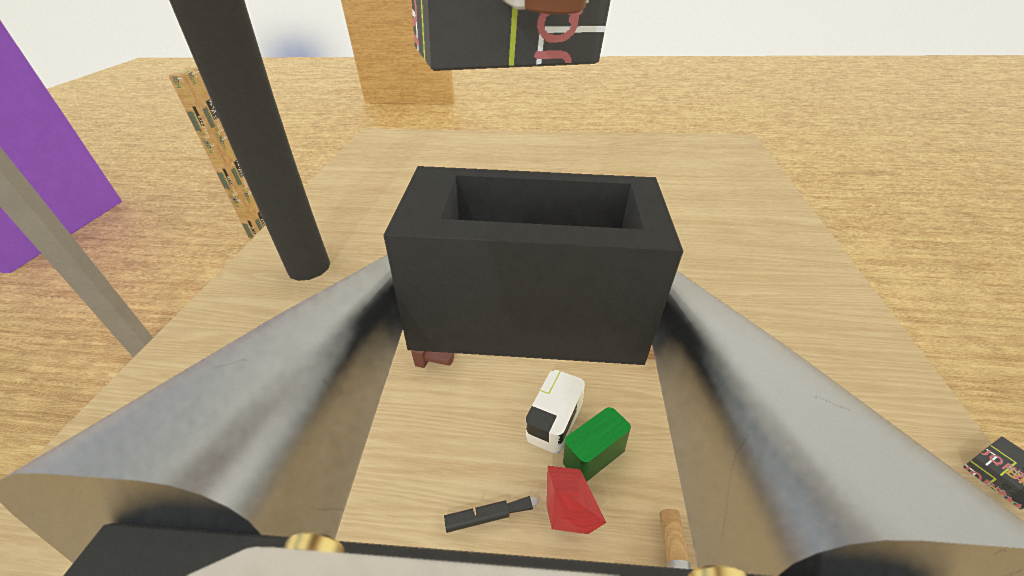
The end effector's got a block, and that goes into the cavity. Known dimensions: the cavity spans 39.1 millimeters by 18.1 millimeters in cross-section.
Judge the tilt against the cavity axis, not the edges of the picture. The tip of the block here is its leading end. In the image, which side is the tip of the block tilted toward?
Left
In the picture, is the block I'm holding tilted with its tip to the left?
Yes
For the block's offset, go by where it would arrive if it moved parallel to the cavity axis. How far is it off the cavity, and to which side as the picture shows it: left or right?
8 mm to the left
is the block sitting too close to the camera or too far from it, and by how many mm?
too far from the camera, 18 mm
